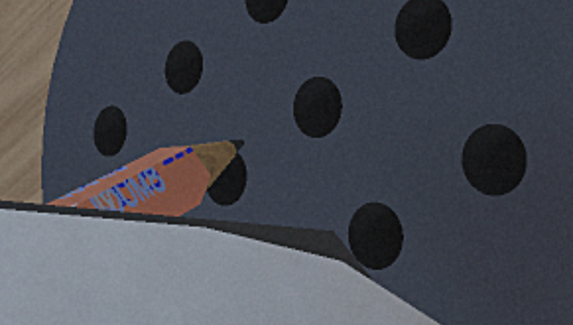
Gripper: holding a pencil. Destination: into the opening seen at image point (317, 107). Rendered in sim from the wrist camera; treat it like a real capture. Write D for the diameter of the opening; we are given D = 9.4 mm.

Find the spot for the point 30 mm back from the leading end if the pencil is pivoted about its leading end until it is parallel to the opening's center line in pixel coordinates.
(74, 115)

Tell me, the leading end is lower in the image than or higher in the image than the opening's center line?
lower

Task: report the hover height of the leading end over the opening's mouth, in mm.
19.3 mm

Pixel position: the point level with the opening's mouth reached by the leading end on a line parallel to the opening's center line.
(335, 157)

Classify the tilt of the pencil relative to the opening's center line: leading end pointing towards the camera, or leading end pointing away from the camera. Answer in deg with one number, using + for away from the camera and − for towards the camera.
20

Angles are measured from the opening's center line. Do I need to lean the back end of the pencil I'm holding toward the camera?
No.

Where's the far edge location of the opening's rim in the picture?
(293, 103)

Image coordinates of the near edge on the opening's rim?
(341, 110)

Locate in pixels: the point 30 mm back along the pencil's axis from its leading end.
(133, 201)

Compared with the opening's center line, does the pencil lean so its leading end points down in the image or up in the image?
up

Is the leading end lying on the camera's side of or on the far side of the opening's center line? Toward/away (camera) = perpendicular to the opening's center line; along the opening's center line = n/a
camera's side

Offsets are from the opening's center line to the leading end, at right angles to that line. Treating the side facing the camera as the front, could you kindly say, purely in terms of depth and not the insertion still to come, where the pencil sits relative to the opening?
In front of it

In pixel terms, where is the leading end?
(241, 142)

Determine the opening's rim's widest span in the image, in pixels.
62 px

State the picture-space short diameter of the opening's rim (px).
49 px
